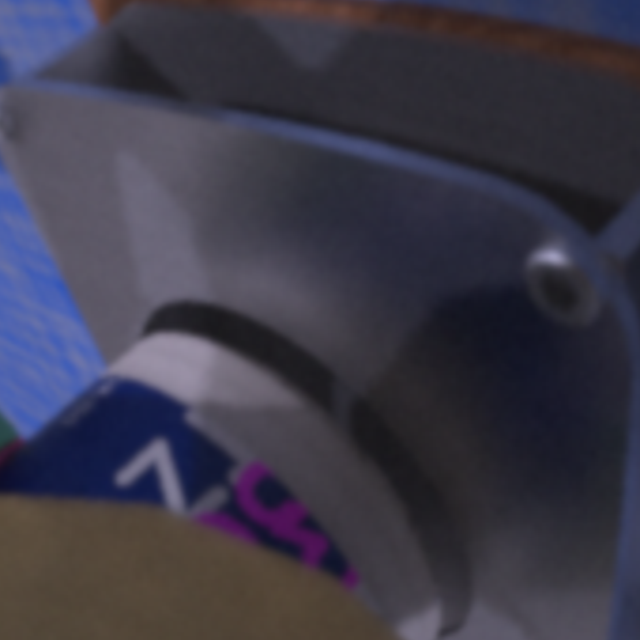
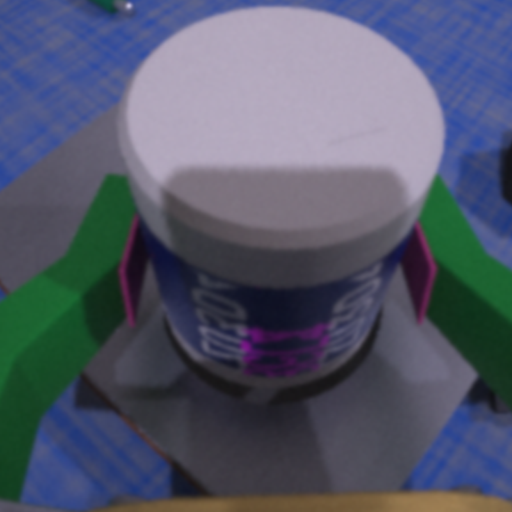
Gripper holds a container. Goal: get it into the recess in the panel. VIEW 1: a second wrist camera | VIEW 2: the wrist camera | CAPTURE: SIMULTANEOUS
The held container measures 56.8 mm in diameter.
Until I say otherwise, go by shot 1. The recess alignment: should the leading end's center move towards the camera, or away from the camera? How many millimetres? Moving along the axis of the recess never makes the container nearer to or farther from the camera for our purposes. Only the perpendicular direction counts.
towards, 2 mm

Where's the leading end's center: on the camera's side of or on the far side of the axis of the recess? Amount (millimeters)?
far side, 2 mm
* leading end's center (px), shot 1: [286, 492]
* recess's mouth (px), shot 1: [296, 480]
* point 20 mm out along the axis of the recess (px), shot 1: [194, 580]
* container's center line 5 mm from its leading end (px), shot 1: [261, 516]
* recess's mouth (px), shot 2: [272, 297]
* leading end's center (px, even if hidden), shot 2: [270, 288]
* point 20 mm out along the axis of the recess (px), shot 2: [275, 261]
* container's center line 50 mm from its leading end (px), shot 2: [278, 173]
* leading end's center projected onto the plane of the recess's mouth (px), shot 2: [270, 291]
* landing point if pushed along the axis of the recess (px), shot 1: [293, 485]
